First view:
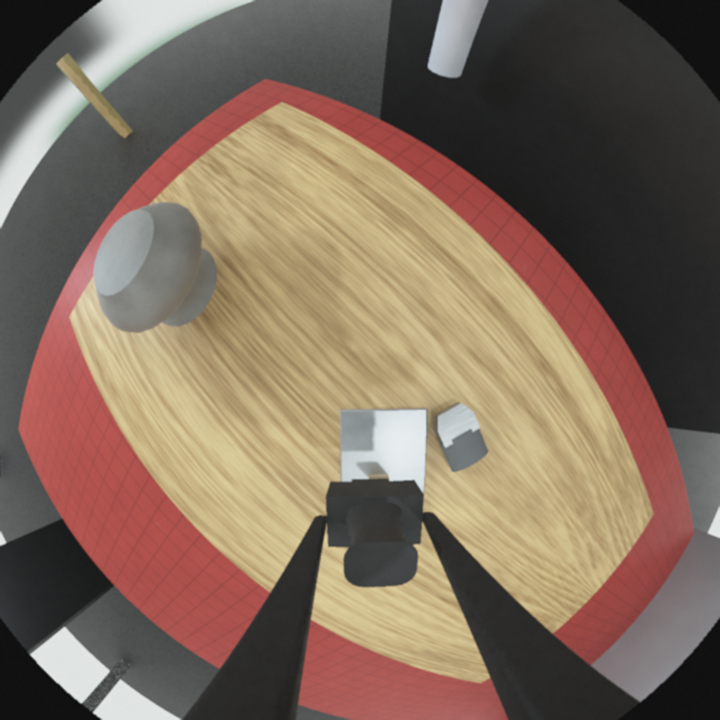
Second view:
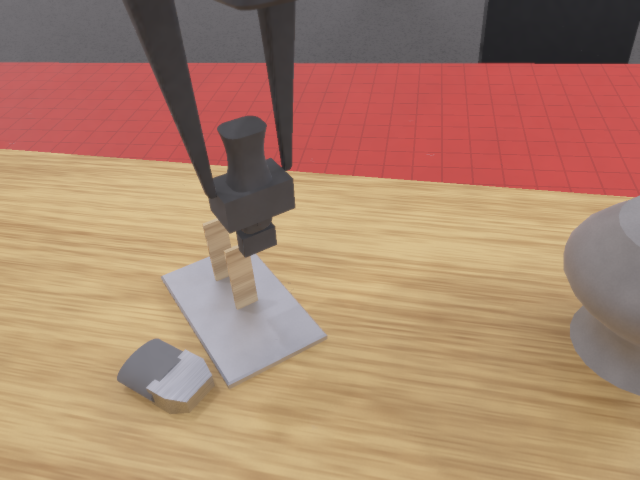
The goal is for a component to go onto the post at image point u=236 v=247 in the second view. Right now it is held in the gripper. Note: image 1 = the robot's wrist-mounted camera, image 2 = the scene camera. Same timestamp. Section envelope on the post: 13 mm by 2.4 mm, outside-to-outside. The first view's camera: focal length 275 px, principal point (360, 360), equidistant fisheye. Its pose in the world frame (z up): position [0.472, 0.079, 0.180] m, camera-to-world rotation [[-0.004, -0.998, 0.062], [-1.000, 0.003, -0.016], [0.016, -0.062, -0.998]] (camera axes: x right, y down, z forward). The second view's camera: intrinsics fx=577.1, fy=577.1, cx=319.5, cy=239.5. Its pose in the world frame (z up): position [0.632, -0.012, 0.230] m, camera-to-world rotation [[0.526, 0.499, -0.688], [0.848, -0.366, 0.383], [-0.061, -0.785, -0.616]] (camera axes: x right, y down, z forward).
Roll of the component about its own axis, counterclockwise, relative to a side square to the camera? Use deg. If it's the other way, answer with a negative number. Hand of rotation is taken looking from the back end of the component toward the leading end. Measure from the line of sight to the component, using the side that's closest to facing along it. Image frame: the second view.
+22

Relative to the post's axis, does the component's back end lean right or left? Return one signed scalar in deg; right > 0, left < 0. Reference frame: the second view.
+1

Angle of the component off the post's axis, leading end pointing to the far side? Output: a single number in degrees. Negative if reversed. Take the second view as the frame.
+2

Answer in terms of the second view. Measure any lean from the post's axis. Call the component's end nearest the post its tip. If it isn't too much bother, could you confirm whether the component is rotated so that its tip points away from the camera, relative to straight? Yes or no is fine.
Yes

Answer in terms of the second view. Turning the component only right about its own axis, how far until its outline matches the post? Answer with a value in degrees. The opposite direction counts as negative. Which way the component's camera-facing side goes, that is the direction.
0

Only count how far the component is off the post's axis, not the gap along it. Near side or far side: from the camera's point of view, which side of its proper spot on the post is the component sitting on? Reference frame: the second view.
Near side

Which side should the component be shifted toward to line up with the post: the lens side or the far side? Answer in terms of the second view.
the far side
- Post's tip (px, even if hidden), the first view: (384, 501)
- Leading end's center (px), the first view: (369, 485)
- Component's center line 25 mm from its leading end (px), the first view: (372, 505)
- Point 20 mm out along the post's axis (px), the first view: (388, 520)
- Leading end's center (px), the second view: (258, 247)
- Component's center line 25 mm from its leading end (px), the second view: (252, 207)
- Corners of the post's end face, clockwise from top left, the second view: (223, 250), (246, 241), (248, 243), (225, 253)
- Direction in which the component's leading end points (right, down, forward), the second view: [0.03, 0.76, 0.64]
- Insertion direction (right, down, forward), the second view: [0.06, 0.79, 0.62]
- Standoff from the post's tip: 3.5 mm
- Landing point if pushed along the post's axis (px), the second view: (259, 252)
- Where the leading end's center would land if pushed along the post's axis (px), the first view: (369, 483)

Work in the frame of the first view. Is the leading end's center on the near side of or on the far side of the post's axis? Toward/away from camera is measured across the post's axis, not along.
Near side

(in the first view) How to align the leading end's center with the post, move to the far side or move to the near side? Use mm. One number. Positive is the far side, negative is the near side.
+12.3
